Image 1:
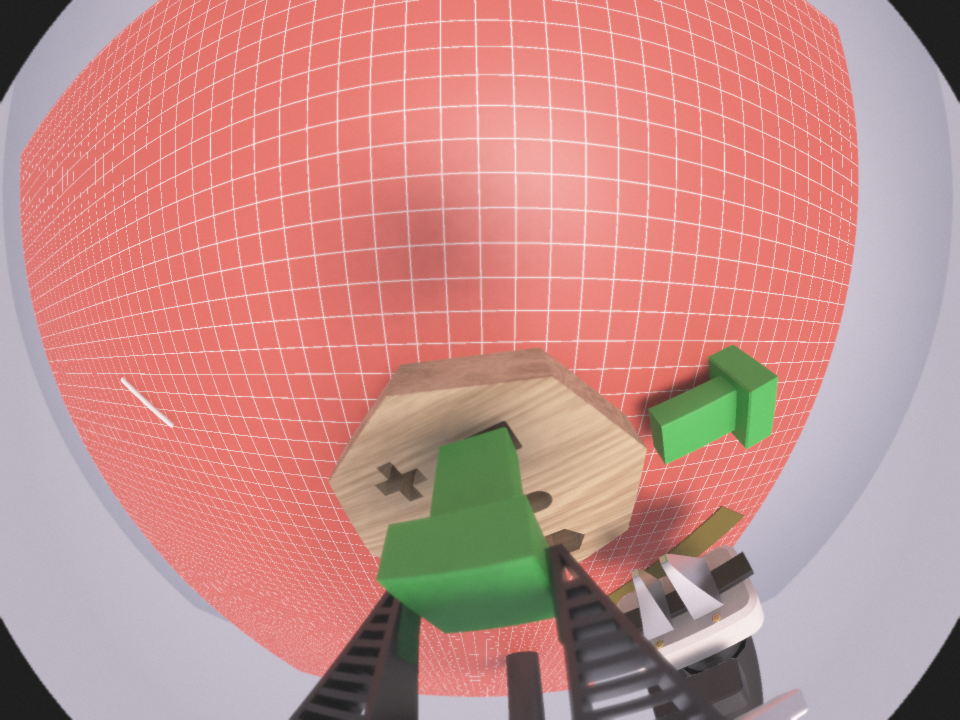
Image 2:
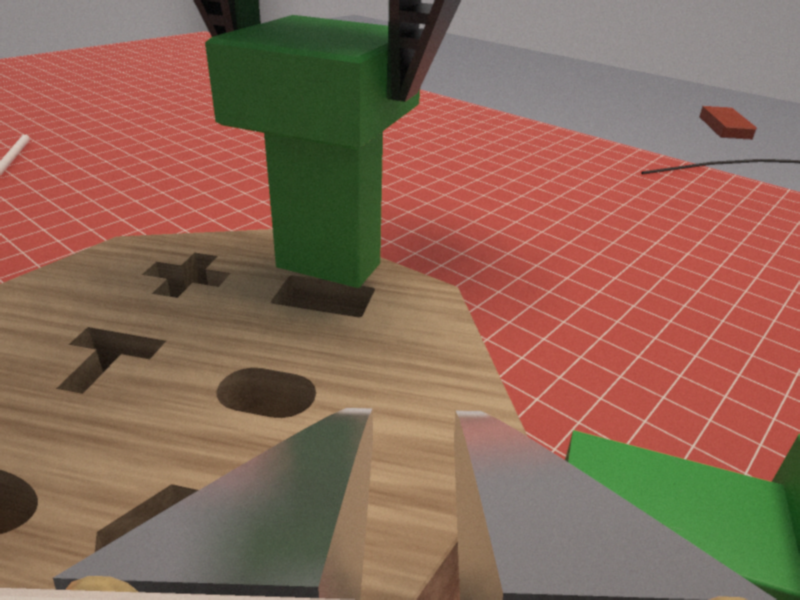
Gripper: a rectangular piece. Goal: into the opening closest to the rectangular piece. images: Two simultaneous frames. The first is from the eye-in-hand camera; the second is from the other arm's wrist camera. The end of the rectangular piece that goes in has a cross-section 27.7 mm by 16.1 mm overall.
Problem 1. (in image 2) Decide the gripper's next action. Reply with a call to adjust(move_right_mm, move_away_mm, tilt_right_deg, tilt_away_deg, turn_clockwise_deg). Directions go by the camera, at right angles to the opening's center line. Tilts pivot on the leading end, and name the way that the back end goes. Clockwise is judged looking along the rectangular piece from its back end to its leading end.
adjust(-1.7, -4.6, 0, 0, -9)
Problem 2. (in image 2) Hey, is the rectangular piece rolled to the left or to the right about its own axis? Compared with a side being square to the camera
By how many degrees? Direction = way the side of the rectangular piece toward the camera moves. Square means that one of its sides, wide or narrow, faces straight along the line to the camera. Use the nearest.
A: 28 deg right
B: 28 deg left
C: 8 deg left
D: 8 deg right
B
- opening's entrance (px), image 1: [484, 447]
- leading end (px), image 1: [478, 452]
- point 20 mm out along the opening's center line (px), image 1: [485, 481]
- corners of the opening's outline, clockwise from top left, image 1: [445, 447], [504, 419], [523, 447], [466, 471]
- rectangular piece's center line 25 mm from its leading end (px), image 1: [479, 499]
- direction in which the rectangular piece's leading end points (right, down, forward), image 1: [-0.01, -0.42, 0.91]
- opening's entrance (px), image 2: [324, 295]
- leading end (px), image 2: [328, 264]
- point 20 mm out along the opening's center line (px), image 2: [321, 236]
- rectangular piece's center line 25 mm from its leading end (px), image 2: [326, 187]
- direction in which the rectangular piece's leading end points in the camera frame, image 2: [-0.04, 0.83, 0.56]
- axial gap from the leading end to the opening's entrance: 8 mm
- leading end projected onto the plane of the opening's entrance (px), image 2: [329, 286]
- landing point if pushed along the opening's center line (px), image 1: [478, 439]
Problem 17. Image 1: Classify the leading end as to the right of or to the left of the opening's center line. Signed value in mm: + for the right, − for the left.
-2
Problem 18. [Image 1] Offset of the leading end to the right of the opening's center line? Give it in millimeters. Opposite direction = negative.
-2
